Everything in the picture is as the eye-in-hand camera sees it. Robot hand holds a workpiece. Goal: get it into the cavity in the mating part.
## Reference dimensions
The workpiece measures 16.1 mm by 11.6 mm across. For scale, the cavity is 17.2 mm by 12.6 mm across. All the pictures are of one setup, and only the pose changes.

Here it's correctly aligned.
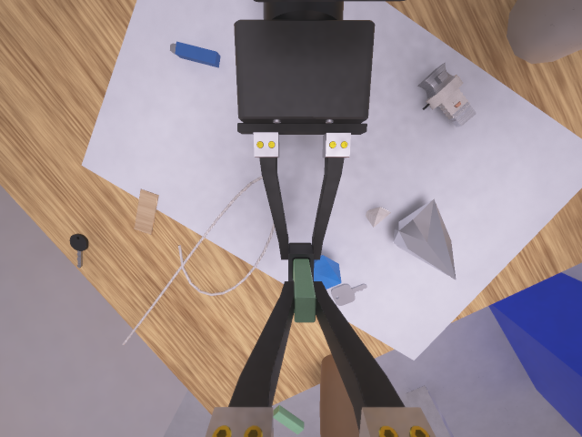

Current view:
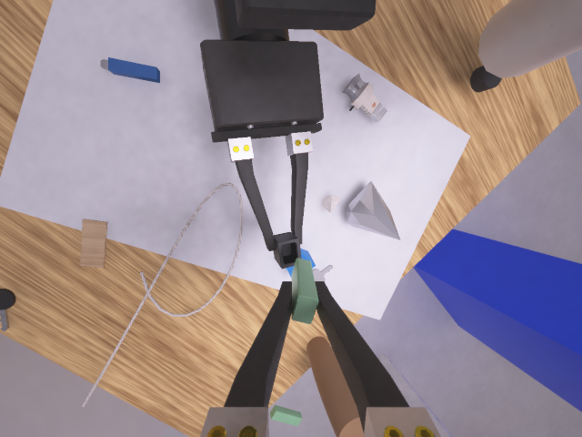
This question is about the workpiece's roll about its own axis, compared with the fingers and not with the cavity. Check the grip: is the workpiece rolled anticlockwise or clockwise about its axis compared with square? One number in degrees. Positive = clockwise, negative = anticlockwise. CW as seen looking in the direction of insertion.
14.9
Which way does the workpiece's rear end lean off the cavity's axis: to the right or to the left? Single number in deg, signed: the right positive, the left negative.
-17.3
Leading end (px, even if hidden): x=301, y=268
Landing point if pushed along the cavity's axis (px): x=291, y=257

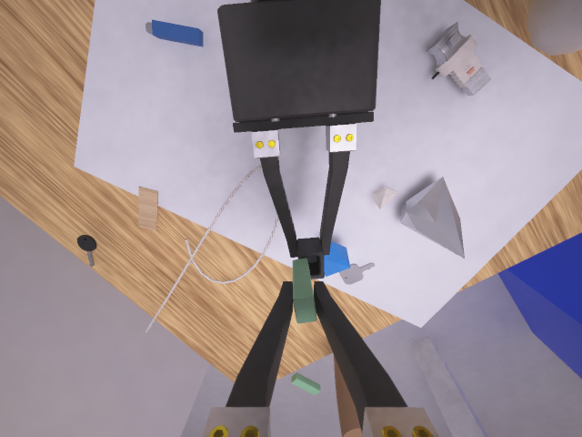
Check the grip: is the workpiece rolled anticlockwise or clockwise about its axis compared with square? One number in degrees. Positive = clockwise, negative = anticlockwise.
-9.0
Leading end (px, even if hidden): x=301, y=268
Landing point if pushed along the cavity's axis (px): x=301, y=267

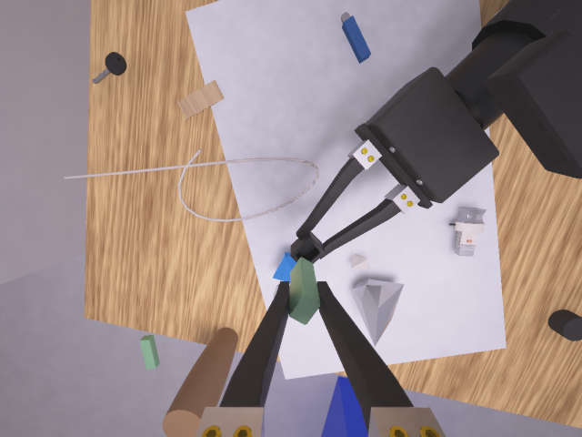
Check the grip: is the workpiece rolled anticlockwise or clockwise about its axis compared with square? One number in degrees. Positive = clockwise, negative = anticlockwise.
31.4
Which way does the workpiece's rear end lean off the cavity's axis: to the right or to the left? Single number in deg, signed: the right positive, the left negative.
-0.4
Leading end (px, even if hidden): x=301, y=268
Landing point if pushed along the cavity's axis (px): x=300, y=256

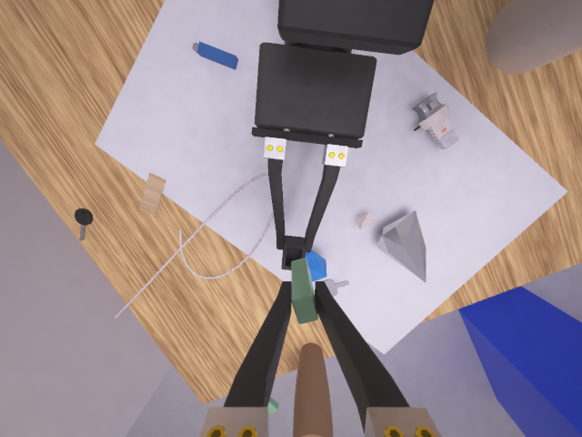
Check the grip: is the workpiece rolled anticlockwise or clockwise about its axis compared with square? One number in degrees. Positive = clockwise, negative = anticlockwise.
-15.8
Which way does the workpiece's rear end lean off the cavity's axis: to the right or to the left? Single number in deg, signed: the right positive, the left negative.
-0.5
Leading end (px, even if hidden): x=301, y=268
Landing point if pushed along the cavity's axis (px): x=299, y=254

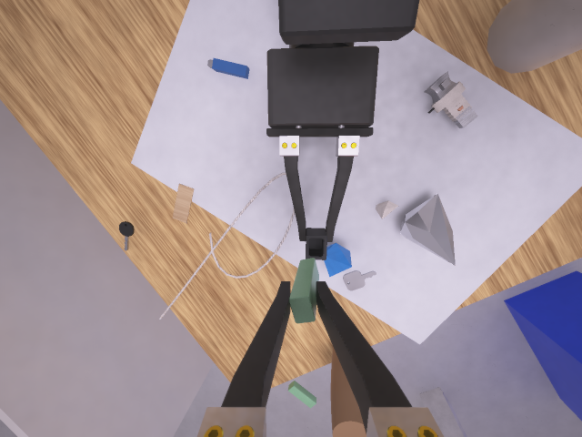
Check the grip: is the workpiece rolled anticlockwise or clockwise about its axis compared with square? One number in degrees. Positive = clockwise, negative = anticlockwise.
-15.1
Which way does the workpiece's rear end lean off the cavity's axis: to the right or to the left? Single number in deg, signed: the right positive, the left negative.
-5.2
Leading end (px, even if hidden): x=309, y=268
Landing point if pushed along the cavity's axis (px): x=309, y=248

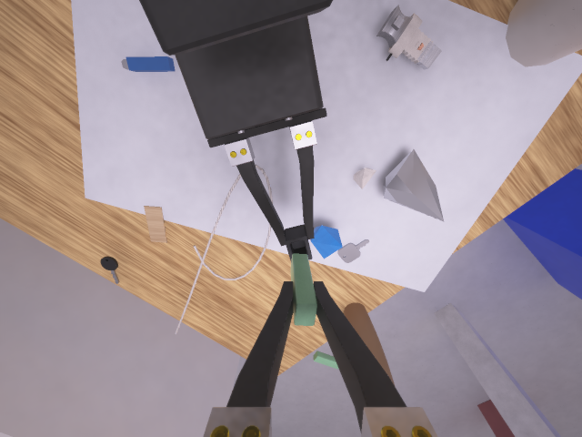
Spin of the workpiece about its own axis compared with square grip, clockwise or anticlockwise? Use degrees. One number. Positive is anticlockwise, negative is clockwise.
-4.9
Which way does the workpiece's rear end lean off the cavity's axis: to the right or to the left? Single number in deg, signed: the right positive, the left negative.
0.0
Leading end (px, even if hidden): x=298, y=262
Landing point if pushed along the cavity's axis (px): x=296, y=244

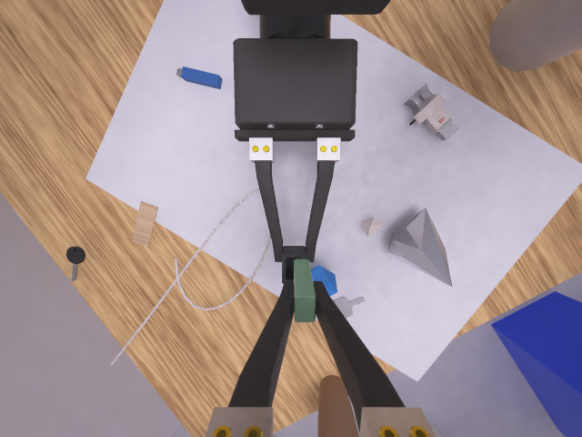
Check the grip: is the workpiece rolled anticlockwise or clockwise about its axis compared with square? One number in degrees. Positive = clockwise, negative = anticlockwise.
0.0
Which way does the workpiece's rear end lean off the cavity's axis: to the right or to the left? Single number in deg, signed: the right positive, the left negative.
-1.0
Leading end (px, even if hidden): x=301, y=269
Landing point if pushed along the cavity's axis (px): x=301, y=268
